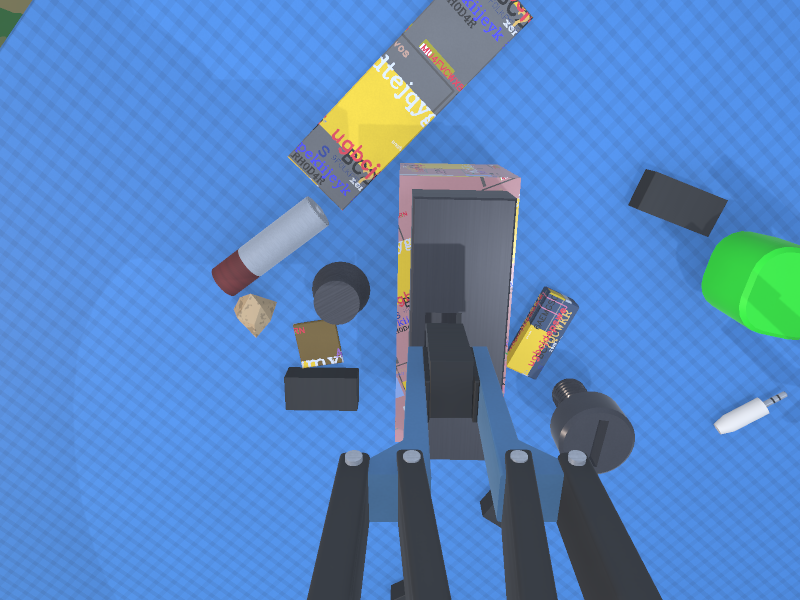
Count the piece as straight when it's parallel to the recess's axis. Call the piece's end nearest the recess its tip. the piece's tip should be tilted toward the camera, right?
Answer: yes
